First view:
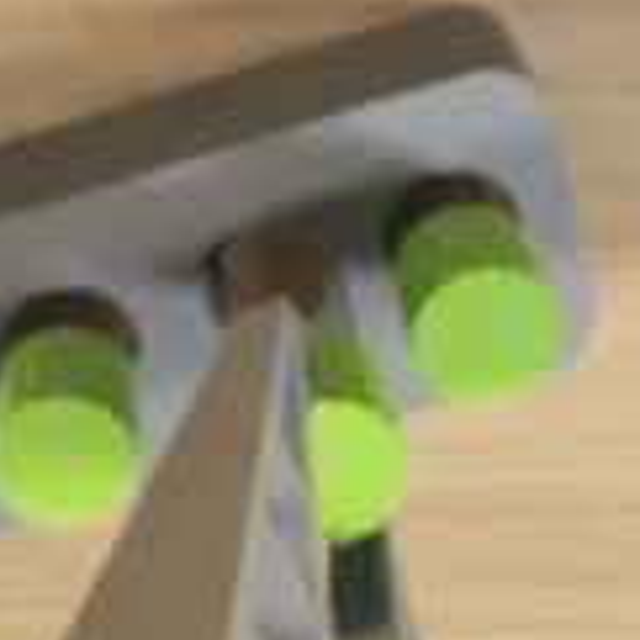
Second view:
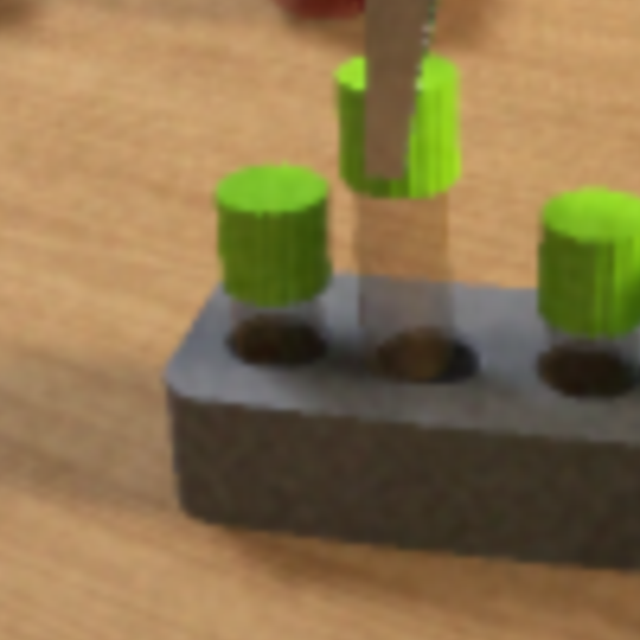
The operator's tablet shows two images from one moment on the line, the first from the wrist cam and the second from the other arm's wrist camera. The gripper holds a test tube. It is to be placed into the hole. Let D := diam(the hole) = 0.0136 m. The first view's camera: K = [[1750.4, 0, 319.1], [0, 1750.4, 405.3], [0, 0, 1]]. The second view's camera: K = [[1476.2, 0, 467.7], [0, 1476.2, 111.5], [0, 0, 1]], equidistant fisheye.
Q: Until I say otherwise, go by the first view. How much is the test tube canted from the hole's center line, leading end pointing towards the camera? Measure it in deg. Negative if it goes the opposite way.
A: 0
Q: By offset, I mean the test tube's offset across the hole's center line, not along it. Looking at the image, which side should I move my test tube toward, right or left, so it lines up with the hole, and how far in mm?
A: Left, 2.6 mm
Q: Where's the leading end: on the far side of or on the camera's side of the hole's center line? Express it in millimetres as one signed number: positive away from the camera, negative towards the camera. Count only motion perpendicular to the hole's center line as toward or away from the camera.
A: -3.5
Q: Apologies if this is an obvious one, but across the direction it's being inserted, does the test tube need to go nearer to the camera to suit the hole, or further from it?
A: further
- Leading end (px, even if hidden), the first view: [278, 260]
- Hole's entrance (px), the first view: [259, 289]
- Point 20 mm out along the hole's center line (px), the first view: [271, 380]
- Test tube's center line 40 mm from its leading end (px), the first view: [320, 457]
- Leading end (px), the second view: [406, 362]
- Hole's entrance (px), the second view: [432, 355]
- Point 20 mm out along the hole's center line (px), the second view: [432, 229]
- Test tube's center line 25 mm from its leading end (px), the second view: [400, 200]
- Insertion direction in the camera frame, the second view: [-0.01, 0.93, 0.38]
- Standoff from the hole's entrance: 0.3 mm
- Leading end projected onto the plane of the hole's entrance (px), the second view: [406, 364]
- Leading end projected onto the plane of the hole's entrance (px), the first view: [278, 258]
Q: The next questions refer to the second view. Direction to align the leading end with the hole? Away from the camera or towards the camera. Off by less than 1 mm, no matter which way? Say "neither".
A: Away
